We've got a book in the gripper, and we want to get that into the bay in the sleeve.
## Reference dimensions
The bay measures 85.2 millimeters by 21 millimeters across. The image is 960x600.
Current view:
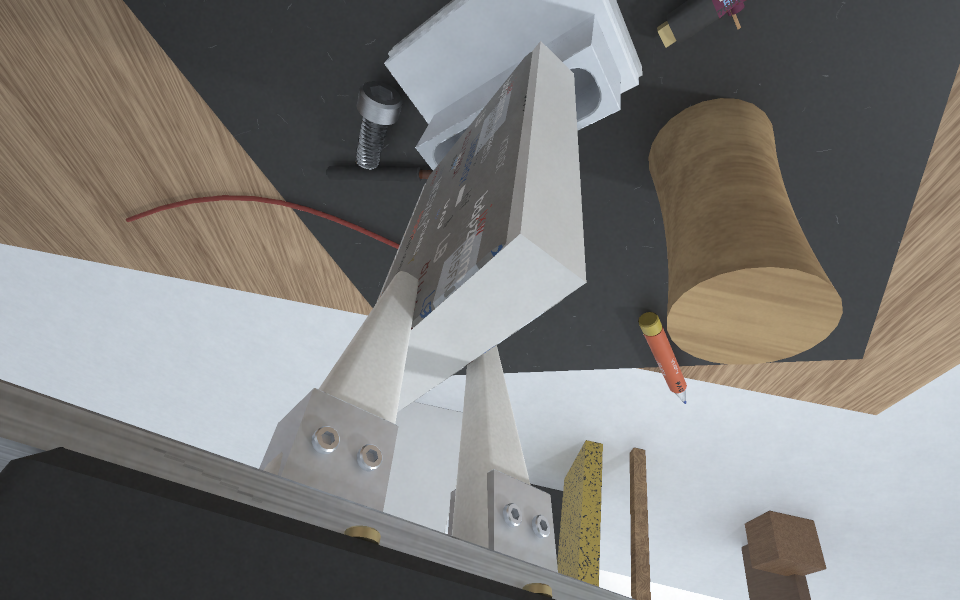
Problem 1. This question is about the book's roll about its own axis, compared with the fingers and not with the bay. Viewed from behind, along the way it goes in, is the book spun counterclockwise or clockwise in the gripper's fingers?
counterclockwise

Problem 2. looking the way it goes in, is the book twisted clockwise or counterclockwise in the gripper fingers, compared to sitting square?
counterclockwise

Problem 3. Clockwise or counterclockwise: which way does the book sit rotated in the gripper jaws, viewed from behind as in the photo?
Counterclockwise

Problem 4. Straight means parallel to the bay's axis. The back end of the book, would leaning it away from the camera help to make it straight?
Yes

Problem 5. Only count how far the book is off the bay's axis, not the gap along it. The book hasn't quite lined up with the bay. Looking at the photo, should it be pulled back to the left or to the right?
It should be pulled back to the right.

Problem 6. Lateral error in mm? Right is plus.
-7 mm

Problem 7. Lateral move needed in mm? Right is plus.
7 mm

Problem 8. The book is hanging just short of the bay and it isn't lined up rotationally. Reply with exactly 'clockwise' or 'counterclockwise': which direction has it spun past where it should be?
counterclockwise

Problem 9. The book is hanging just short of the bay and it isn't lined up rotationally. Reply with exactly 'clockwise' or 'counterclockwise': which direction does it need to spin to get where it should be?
clockwise

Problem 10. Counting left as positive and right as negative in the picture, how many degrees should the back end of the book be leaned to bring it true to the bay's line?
3°

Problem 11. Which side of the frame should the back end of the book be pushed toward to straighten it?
Left

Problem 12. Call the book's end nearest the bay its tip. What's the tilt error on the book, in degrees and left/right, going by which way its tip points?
3° left
